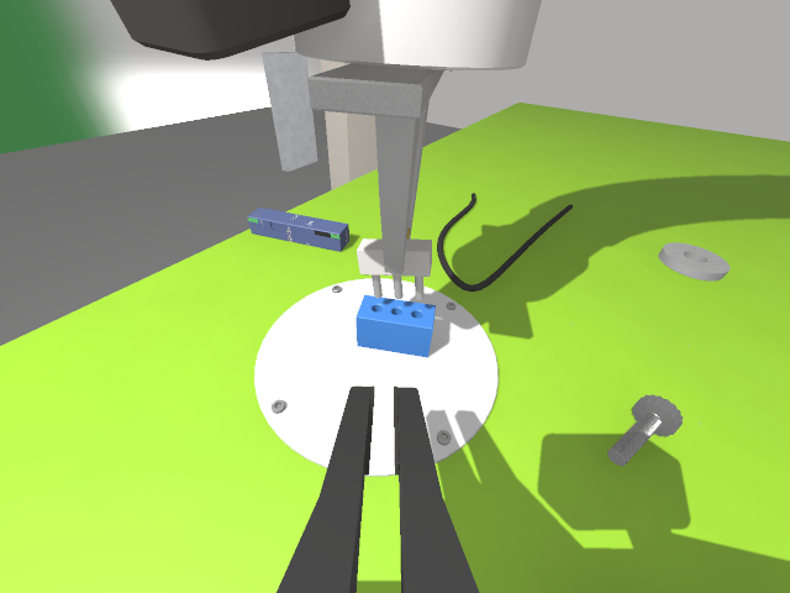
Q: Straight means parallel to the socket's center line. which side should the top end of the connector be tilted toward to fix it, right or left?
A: right

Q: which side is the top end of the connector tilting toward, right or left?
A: left

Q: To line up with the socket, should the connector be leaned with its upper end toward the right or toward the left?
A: Its upper end should be leaned toward the right.

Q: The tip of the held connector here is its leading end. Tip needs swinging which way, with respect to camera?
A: Away from the camera.

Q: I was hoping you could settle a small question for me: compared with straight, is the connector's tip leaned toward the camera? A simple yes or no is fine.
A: Yes
